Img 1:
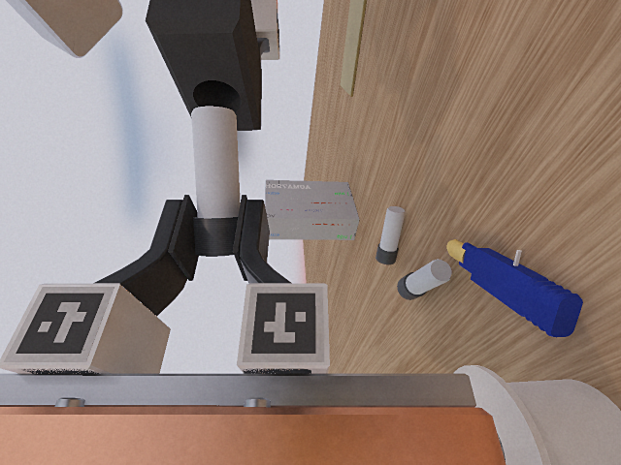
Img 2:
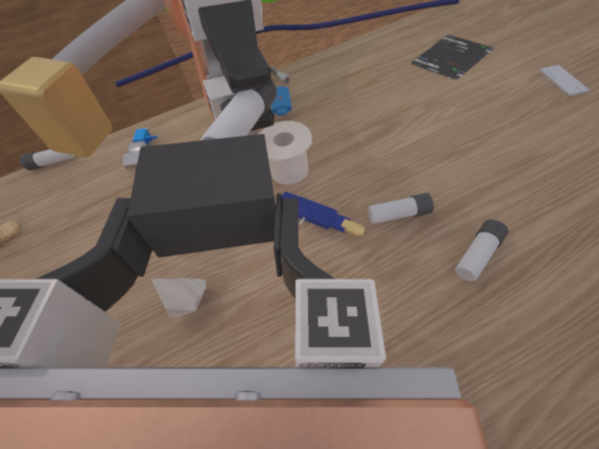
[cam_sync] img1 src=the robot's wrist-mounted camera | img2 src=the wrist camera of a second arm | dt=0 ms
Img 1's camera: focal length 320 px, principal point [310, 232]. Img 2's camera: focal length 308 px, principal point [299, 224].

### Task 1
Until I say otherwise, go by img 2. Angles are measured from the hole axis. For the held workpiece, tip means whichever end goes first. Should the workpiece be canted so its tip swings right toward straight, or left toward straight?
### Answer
Right
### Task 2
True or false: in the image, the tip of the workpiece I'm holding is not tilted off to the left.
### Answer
False
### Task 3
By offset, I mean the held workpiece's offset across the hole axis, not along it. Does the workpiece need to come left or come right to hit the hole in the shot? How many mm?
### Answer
Right, 2 mm
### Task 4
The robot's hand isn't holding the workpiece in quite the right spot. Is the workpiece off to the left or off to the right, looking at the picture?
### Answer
It's off to the left.
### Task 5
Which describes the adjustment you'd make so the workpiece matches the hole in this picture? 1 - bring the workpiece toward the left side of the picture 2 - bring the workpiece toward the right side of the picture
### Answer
2
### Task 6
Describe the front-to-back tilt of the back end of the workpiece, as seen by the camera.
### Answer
Leaning toward the camera
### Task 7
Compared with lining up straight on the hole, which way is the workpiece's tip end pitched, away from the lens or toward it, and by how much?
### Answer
Away from the lens, 7°
